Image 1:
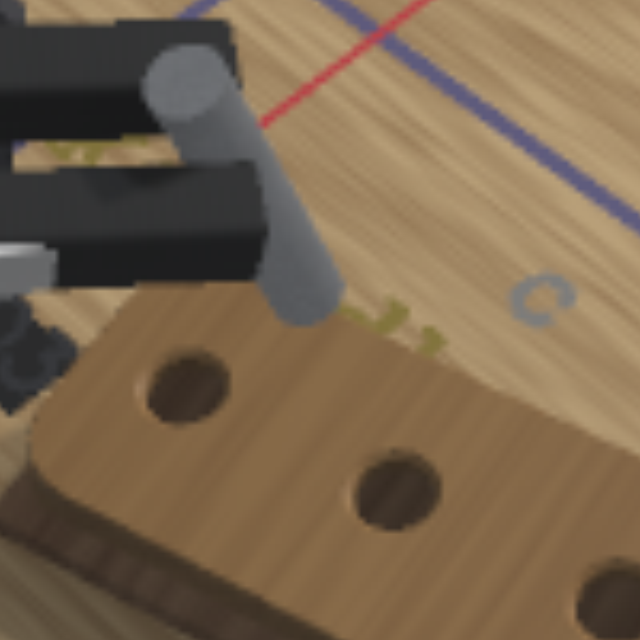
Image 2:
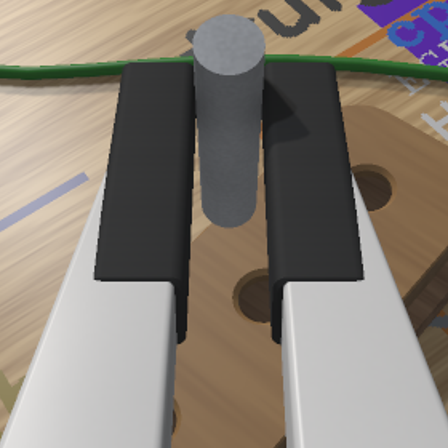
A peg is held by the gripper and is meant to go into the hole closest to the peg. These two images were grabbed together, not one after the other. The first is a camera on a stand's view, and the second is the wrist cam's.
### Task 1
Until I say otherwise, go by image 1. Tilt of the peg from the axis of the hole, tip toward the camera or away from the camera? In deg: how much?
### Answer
away, 6.7 deg
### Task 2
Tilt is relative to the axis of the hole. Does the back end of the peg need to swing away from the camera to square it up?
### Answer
Yes
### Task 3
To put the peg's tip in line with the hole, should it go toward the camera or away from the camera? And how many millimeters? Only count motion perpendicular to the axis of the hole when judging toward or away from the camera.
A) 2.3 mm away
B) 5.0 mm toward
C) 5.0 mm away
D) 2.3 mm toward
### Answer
D
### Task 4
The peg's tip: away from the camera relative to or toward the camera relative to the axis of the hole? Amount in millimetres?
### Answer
away, 2.3 mm
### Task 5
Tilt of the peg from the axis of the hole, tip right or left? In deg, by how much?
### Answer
right, 10.3 deg
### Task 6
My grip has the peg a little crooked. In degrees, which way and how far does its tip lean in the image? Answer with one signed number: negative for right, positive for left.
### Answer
-10.3°
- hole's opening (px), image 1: (392, 491)
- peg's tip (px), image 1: (307, 292)
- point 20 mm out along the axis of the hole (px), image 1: (379, 403)
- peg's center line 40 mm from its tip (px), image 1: (204, 115)
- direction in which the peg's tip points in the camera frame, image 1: [0.22, 0.48, 0.85]
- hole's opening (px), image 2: (264, 296)
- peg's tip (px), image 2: (228, 202)
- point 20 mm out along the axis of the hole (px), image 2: (255, 241)
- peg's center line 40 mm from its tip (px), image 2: (228, 73)
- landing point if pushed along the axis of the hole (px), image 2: (252, 325)
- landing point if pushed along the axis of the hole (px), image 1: (342, 484)
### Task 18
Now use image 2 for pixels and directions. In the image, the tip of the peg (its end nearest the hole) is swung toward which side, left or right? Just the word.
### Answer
left
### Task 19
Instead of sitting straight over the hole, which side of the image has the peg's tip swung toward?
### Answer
Left
